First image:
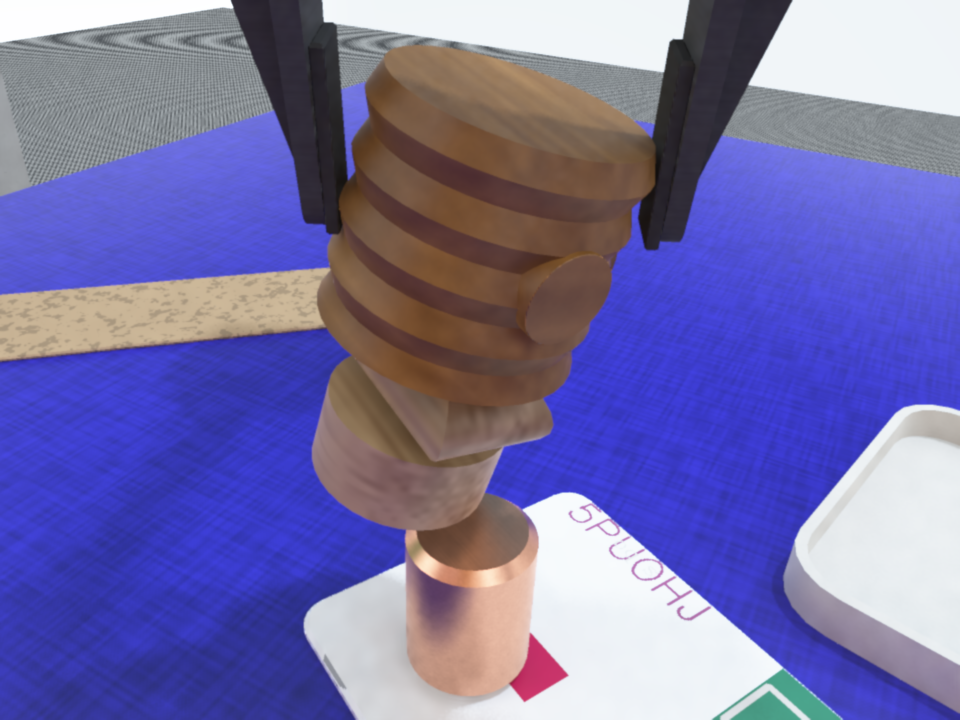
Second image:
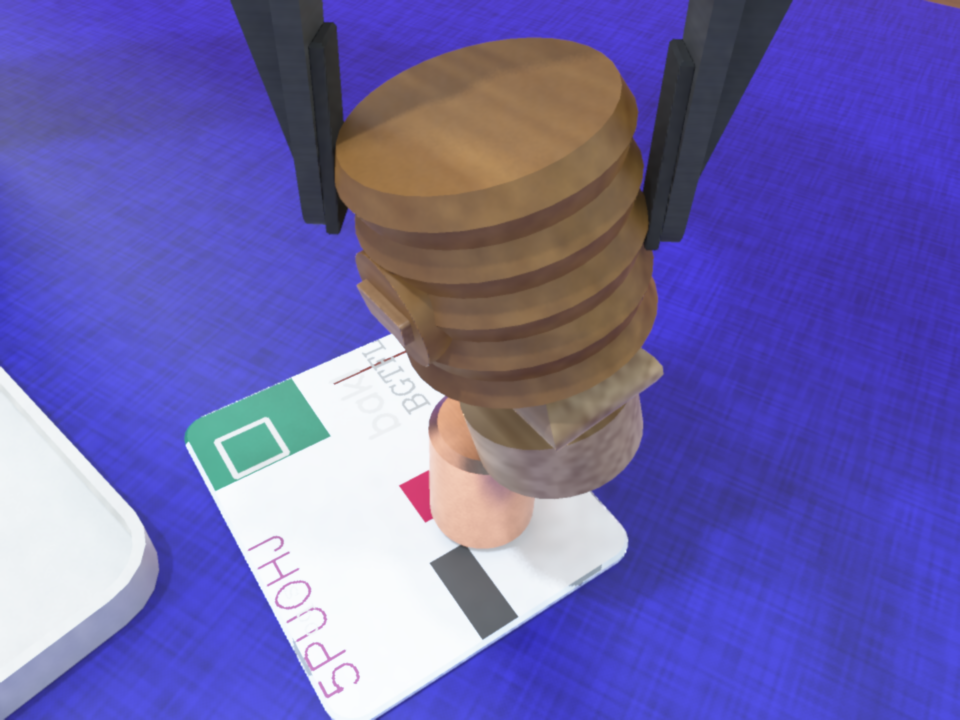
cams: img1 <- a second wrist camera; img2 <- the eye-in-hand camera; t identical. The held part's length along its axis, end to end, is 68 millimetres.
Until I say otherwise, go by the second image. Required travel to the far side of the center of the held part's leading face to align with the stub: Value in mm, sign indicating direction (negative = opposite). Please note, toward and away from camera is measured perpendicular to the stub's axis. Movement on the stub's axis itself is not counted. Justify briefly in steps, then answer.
The second image: bottom at [558, 429], stub at [486, 420]
The first image: bottom at [400, 464], stub at [472, 528]
Let g be the gap along the axis, d the offset away from the second image's camera, and s the offset to the right in the second image
s ≈ 14.1 mm
In the second image it looks -0.9 mm out along the axis: 0.62 g + 0.78 d - 0.05 s = -0.9
In the first image it looks 10.6 mm out along the axis: 0.73 g - 0.68 d + 0.06 s = 10.6
Solving: g = 7.5 mm, d = -6.2 mm
So: 6.2
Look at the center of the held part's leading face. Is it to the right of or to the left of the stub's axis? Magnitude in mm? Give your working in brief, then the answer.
Bottom at [558, 429], stub at [486, 420]
Gap along the axis ≈ 7.6 mm
Pushed straight on, it lands at [554, 453]
Its miss has a component of 70.9 px right
Scale that way ≈ 5.03 px/mm
Offset = 70.9 / 5.03 = 14.1 mm
So: 14.1 mm right
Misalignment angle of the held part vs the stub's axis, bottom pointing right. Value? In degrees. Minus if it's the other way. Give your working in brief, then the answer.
Bottom at [558, 429]
50 mm back along its center line: [502, 217]
If it were straight, that would be at [593, 216]
The difference has a component of 89.5 px left
At about 6.88 px/mm, that's 89.5 / 6.88 = 13.0 mm
Its rear end leans asin(13.0 / 50) = 15° that way, so its bottom points right
So: 15
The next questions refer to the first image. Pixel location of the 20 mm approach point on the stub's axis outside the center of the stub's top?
[477, 437]
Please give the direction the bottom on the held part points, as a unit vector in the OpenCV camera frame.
[-0.30, 0.80, 0.53]
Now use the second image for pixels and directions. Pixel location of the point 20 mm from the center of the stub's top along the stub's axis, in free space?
[490, 353]
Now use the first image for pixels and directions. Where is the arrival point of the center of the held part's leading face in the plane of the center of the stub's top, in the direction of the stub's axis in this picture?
[400, 497]
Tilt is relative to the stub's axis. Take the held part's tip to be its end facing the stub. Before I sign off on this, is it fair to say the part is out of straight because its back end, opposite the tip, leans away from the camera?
No
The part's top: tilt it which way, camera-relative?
Away from the camera.
